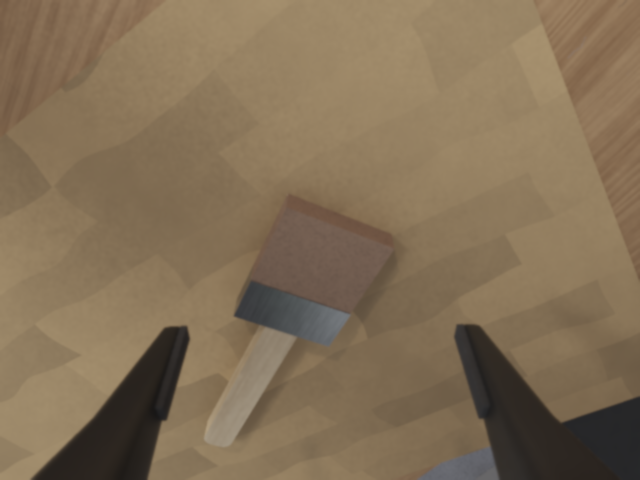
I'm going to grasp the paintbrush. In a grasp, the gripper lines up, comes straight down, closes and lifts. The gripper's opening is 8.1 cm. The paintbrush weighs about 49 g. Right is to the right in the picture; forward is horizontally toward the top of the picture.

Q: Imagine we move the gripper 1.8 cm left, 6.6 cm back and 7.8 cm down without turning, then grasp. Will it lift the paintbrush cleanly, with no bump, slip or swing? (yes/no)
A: yes

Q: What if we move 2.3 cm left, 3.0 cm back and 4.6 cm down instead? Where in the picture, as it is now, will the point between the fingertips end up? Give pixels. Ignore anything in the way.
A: [265, 301]

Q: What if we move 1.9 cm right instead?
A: [383, 330]
